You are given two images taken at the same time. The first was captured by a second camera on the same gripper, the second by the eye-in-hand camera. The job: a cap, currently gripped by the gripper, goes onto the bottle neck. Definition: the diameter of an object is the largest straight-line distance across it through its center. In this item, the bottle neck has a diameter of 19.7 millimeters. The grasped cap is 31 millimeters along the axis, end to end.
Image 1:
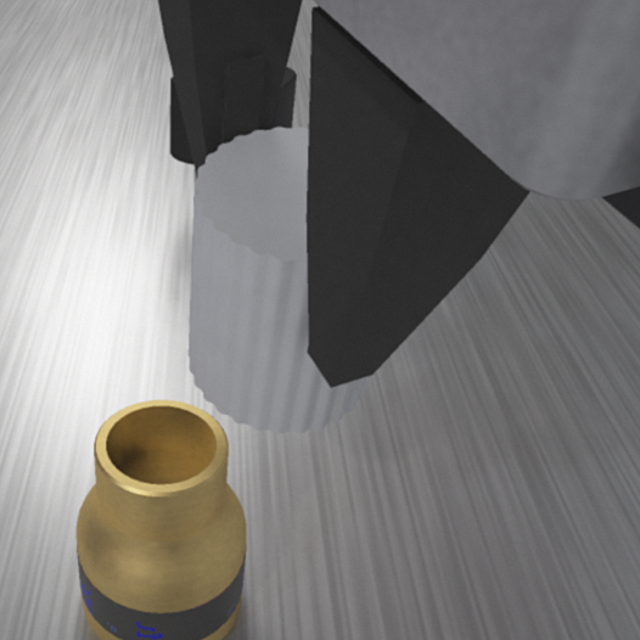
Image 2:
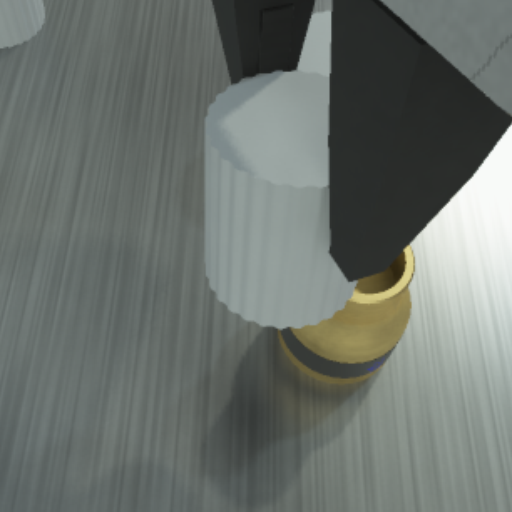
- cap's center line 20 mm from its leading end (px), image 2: (291,181)
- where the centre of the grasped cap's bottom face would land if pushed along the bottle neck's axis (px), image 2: (276,290)
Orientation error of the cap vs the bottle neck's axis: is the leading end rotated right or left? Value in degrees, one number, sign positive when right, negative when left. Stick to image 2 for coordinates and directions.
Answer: 3.9
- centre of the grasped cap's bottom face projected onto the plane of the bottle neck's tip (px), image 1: (272,408)
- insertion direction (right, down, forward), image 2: [0.00, 0.56, 0.83]
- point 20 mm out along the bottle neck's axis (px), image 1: (160,332)
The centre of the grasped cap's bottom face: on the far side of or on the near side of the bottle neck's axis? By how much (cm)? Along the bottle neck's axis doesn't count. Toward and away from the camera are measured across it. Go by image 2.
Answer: near side, 1.3 cm
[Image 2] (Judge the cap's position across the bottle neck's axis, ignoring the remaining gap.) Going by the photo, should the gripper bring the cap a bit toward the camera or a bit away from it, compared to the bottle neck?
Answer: A bit away from the camera, 13 mm.
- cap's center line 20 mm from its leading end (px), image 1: (293,258)
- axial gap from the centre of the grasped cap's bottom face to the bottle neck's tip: 1.0 cm
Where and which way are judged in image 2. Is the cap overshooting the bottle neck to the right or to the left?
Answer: left
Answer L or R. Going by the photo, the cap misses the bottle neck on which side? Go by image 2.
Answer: L
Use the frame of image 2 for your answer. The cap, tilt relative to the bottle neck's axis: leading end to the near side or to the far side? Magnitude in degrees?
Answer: near side, 10.4°
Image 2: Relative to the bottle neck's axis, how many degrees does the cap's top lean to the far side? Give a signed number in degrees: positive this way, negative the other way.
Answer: 10.4
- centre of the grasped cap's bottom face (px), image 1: (277,359)
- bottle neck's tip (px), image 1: (161,442)
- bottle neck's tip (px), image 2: (363,256)
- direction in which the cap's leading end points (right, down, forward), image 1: [0.00, 0.71, 0.71]
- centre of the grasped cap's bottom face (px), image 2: (280,265)
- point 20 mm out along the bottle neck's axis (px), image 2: (386,196)
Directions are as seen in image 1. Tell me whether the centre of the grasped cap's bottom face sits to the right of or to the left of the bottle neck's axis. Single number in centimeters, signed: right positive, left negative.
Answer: 1.6
